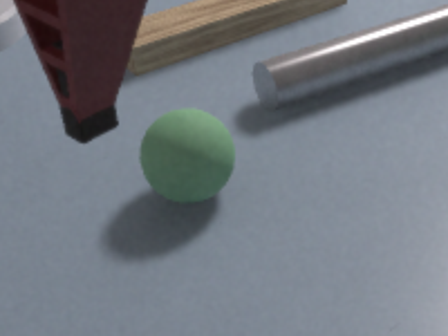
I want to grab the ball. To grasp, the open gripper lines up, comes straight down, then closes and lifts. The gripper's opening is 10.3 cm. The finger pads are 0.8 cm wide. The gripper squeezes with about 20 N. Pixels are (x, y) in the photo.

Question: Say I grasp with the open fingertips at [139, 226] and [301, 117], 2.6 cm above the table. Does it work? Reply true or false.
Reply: false
